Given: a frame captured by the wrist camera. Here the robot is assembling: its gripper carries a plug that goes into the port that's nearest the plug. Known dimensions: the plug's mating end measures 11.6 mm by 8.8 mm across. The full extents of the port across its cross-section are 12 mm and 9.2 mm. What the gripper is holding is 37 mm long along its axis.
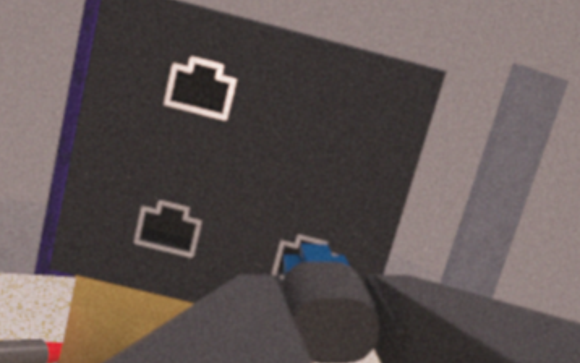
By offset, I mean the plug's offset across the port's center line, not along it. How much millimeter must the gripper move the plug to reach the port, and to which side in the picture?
0.8 mm to the right
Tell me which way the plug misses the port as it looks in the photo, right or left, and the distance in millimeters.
Left, 0.8 millimeters
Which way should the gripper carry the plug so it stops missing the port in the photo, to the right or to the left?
It should carry it to the right.
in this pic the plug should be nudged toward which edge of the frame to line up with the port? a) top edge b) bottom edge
b
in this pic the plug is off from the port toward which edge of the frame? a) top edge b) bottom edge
a
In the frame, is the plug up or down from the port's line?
It's up from the line in the frame.
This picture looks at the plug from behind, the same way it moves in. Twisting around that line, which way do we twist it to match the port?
Clockwise.
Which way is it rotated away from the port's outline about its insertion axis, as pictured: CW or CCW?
CCW
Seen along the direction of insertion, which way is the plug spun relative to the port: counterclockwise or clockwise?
It's spun counterclockwise.
